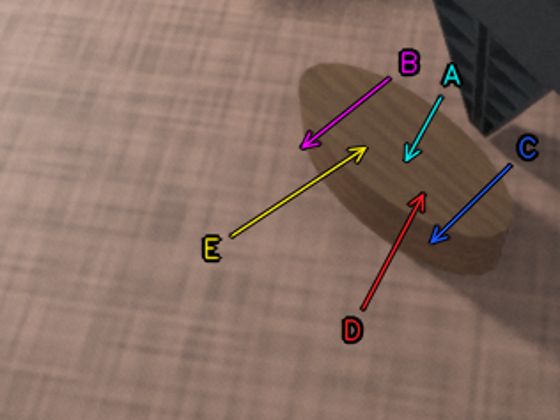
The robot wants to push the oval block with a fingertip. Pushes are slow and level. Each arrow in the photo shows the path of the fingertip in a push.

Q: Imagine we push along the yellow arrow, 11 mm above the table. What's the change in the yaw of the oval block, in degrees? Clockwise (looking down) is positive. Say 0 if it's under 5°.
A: 21
